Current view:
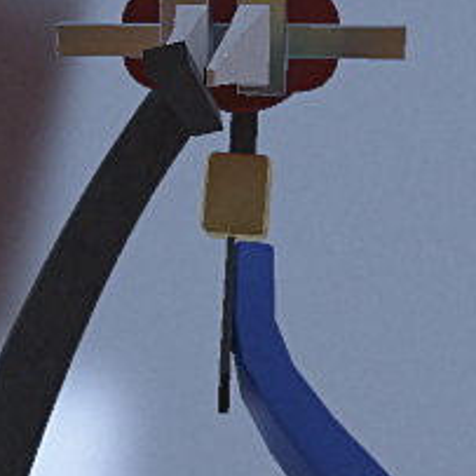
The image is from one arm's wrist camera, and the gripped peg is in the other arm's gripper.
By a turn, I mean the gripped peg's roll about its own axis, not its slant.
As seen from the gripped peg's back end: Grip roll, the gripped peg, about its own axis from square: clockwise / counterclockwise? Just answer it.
clockwise

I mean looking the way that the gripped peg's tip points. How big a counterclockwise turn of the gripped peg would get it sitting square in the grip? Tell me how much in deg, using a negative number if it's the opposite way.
14
